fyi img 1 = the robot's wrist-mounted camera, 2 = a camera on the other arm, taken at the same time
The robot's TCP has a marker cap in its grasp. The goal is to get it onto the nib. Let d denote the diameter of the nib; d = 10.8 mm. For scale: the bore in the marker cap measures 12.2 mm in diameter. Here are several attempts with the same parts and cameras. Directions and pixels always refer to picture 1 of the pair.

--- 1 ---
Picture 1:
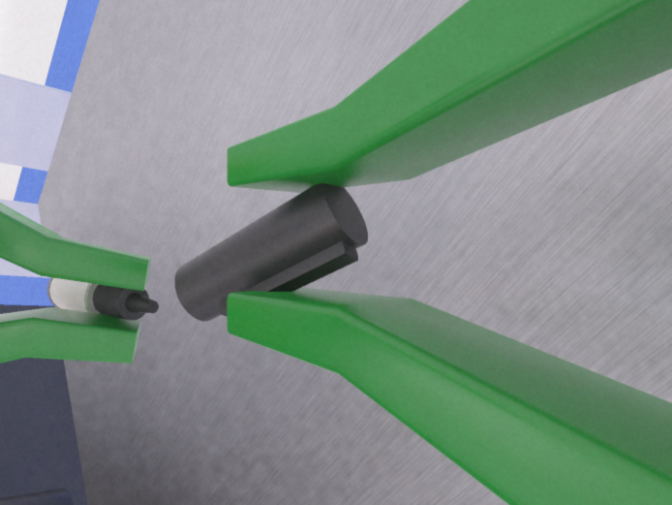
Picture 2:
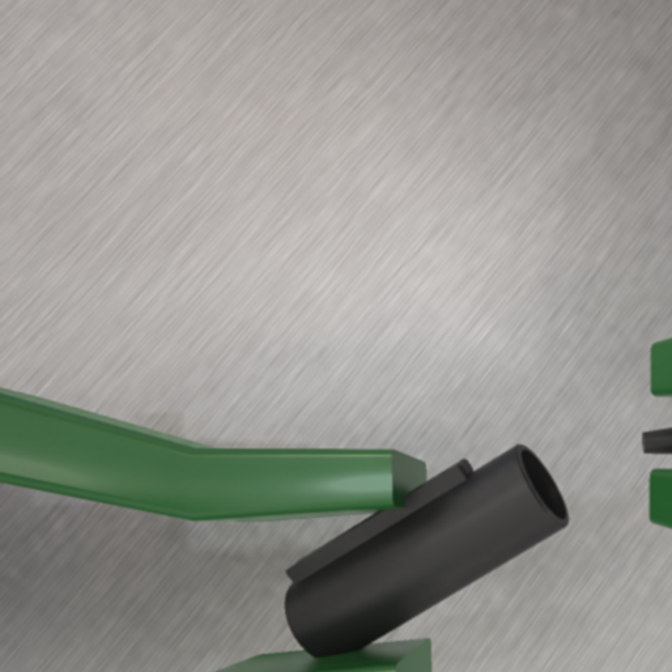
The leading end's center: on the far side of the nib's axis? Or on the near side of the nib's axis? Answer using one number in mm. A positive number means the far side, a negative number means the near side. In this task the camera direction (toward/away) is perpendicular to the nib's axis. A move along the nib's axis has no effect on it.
2.3
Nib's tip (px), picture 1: [153, 306]
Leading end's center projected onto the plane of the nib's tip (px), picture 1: [164, 287]

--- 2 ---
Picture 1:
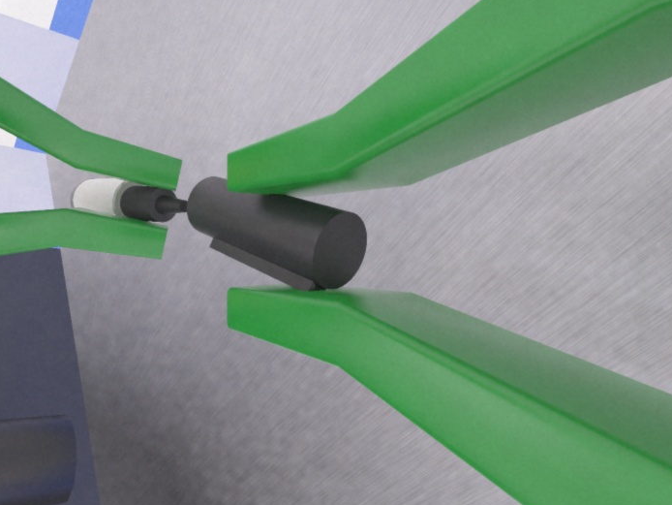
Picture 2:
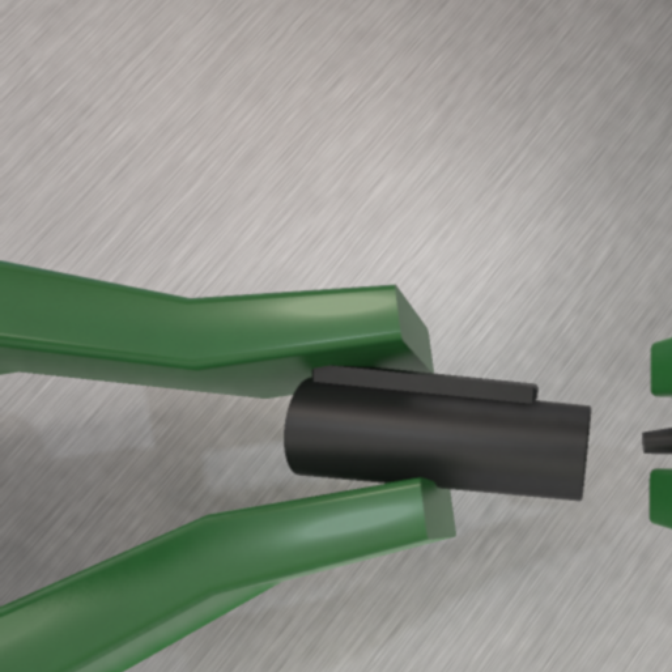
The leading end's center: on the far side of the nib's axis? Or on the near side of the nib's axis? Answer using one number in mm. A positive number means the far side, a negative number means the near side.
2.3
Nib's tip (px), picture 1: [184, 206]
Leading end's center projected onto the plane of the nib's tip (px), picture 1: [192, 203]

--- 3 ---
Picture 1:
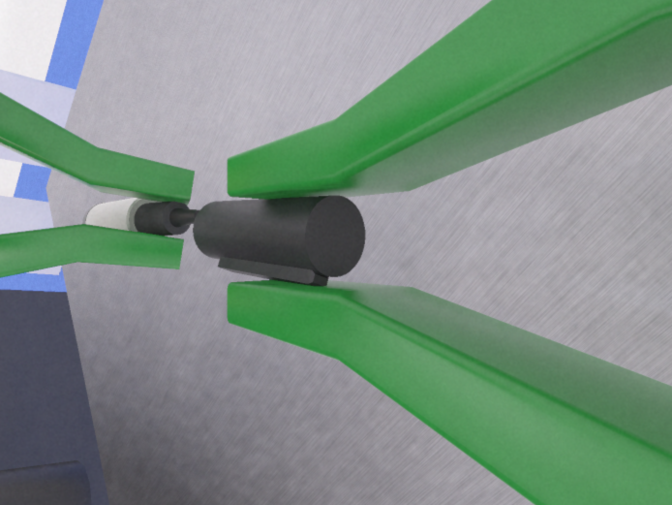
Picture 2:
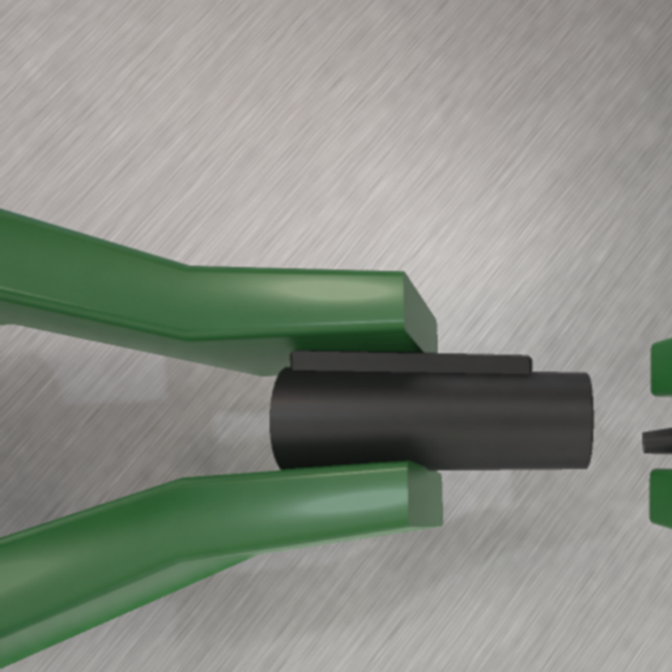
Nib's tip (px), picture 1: [199, 215]
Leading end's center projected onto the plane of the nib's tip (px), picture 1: [199, 230]

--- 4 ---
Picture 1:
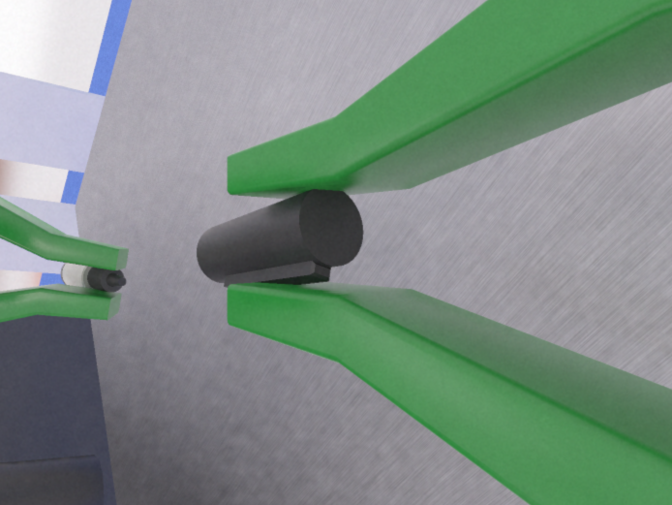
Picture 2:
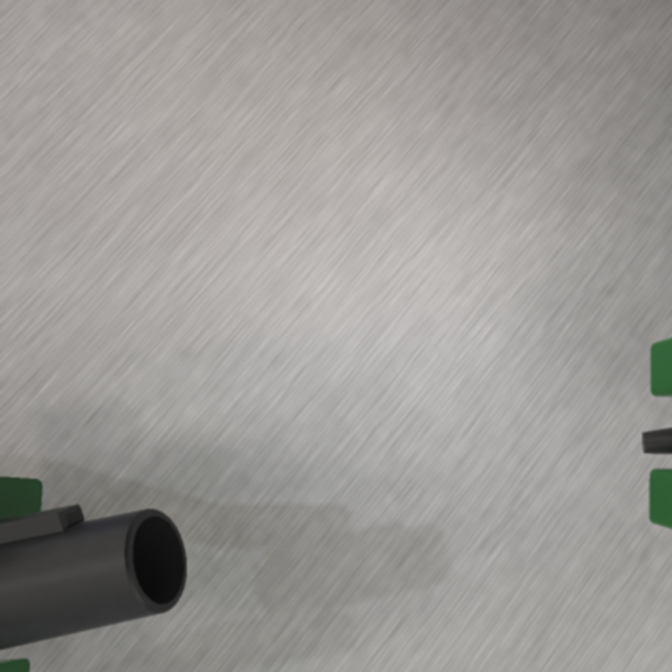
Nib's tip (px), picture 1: [122, 281]
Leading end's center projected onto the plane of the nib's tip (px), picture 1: [126, 250]

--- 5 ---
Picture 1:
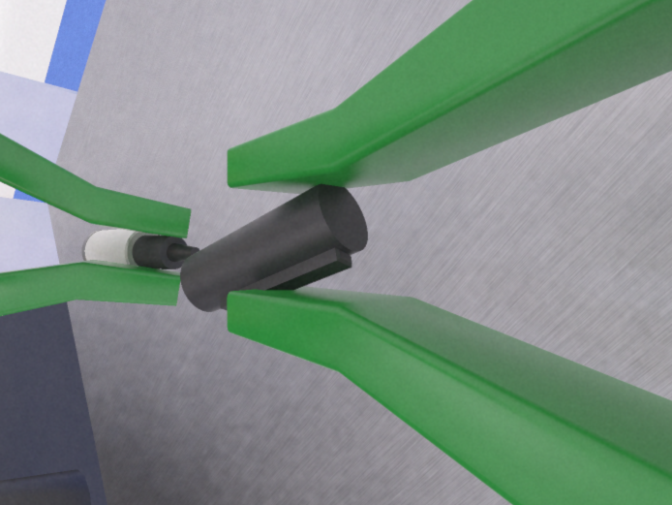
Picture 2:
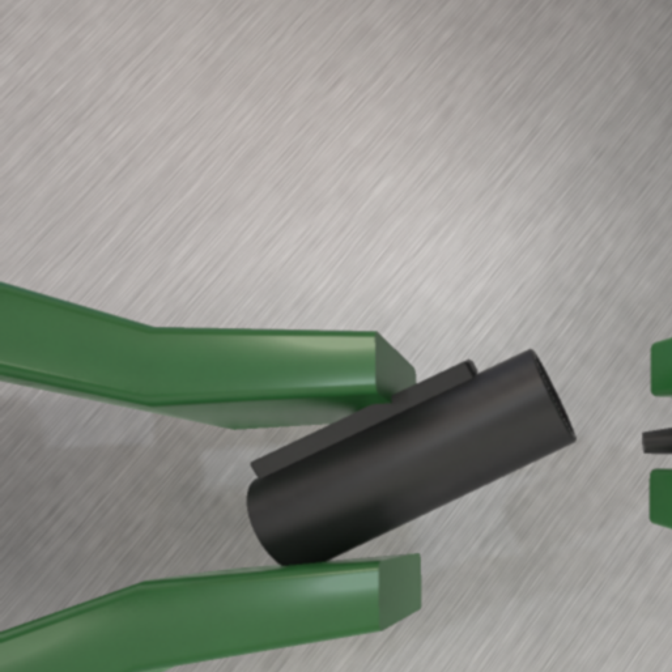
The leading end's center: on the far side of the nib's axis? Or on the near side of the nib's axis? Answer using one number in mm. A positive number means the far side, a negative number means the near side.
-5.5
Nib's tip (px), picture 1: [195, 253]
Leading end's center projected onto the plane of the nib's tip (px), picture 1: [176, 279]

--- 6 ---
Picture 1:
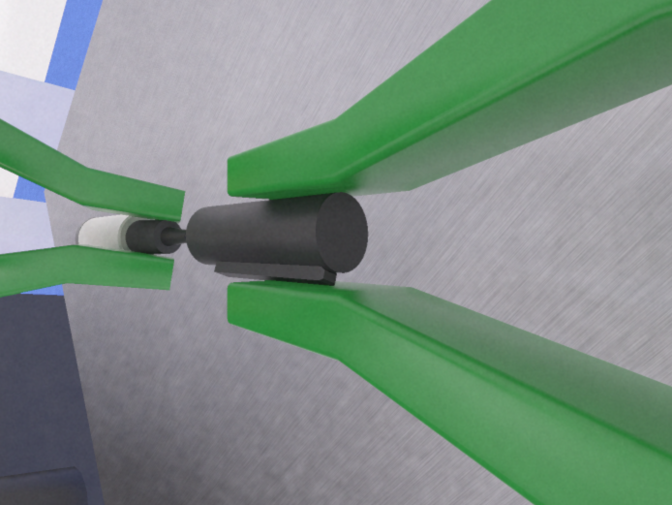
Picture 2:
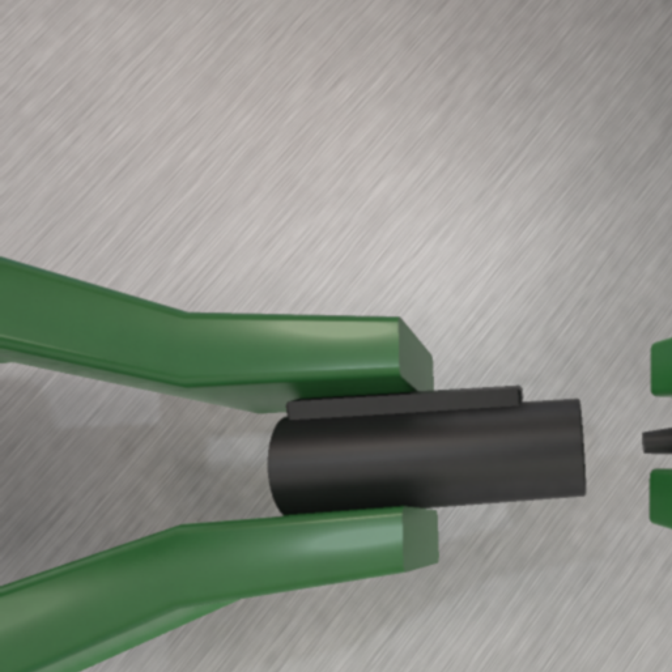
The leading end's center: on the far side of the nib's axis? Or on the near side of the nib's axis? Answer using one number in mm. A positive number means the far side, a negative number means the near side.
0.0
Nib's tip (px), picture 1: [189, 236]
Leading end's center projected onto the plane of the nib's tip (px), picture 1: [189, 236]
